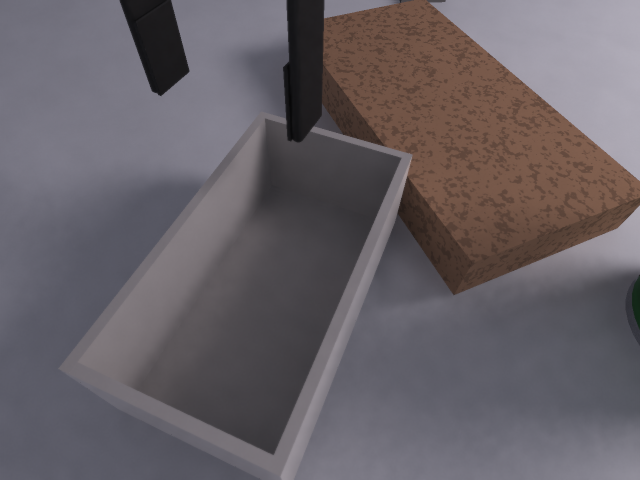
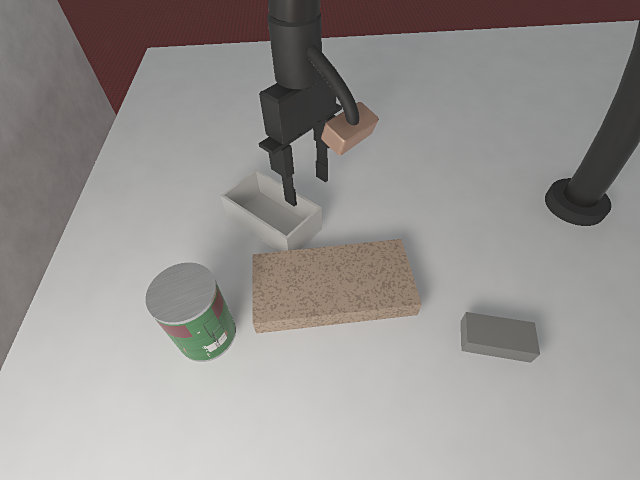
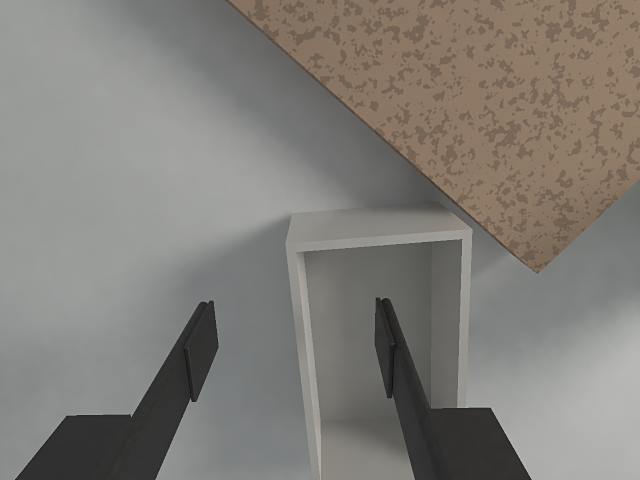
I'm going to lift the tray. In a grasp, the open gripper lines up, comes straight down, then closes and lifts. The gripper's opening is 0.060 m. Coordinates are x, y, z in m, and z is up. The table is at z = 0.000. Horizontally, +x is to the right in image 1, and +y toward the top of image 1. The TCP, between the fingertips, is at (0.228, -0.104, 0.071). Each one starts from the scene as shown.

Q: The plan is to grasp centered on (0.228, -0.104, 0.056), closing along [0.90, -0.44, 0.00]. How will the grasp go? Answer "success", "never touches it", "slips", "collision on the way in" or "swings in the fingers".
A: never touches it

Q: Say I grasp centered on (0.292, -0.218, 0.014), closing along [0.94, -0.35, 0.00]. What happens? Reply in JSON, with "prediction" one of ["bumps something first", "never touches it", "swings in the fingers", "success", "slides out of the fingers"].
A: {"prediction": "bumps something first"}

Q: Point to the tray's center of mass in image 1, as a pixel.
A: (273, 282)

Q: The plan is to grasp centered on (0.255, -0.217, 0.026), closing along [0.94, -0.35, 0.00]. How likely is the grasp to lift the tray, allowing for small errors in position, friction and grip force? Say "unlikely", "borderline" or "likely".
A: likely

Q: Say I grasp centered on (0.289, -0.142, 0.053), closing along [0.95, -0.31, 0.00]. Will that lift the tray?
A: No.

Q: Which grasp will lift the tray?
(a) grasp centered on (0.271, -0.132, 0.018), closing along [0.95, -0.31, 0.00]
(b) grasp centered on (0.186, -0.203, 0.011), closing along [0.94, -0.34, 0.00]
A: (a)

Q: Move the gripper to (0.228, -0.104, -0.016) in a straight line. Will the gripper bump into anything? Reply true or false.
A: true

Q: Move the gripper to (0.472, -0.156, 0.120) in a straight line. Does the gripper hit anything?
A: Yes

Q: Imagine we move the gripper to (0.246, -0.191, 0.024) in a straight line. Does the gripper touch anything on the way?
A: Yes.
